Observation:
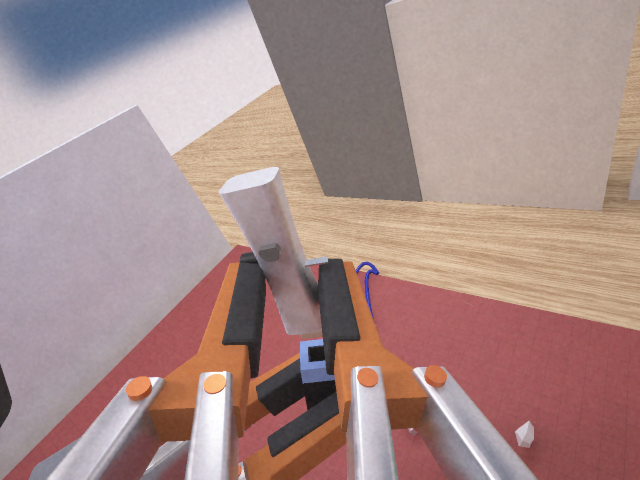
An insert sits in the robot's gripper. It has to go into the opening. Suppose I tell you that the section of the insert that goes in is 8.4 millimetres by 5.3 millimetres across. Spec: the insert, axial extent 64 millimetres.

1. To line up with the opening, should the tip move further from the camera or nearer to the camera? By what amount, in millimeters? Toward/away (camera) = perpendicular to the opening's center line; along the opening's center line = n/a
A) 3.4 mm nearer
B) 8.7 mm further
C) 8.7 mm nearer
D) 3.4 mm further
A
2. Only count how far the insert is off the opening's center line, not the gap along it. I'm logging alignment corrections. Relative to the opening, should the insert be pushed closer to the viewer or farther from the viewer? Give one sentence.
It should be pushed closer to the viewer.
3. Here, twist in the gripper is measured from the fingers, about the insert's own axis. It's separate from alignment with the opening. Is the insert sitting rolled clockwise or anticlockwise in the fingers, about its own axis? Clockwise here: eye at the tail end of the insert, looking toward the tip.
Clockwise
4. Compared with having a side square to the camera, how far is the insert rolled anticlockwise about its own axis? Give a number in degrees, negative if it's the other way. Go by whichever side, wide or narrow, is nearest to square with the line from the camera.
-24
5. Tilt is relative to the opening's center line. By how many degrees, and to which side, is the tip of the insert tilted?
11° to the right
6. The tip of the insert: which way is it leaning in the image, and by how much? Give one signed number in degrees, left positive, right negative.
-11°
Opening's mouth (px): [321, 352]
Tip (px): [313, 332]
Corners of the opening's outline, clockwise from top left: [308, 347], [333, 344], [335, 358], [309, 361]
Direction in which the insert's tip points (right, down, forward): [0.27, 0.81, 0.52]
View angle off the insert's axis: 45 deg
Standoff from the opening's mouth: 7.8 mm
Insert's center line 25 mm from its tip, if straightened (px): [306, 280]
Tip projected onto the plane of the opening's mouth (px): [315, 346]
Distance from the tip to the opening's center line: 4.0 mm
